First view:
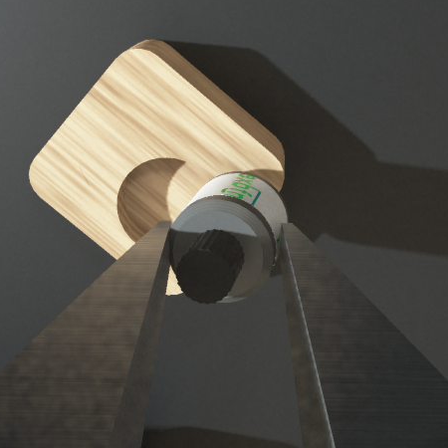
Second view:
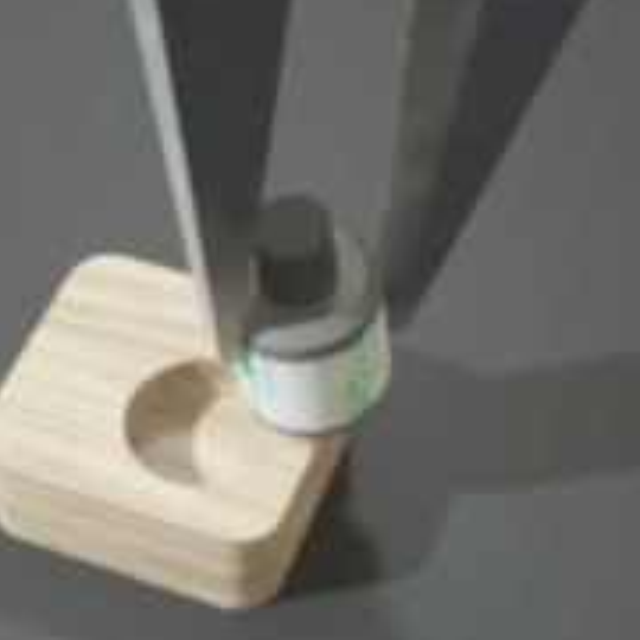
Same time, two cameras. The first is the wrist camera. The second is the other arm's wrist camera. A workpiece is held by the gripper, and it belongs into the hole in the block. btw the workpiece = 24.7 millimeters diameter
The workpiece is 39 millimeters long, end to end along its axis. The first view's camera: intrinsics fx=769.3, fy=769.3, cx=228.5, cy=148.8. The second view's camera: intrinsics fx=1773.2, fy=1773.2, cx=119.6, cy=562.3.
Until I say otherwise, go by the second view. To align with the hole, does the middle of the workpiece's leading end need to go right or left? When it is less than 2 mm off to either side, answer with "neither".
left

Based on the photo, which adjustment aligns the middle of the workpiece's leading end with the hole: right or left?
left

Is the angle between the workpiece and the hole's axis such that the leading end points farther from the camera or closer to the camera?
farther

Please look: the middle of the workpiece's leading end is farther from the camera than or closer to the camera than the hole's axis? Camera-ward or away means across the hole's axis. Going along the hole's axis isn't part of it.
farther

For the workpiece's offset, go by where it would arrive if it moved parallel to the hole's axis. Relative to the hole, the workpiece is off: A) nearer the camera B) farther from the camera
B
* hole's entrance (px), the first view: (167, 207)
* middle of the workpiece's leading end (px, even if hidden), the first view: (241, 215)
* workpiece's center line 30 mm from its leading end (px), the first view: (214, 259)
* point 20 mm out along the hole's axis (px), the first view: (154, 234)
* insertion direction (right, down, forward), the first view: [0.08, -0.25, 0.96]
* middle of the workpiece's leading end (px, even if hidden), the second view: (316, 383)
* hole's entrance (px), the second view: (203, 421)
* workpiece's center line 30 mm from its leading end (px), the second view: (296, 266)
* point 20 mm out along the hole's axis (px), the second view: (200, 343)
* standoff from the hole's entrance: 2.8 mm
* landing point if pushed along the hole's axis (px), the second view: (315, 394)
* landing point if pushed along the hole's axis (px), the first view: (242, 211)
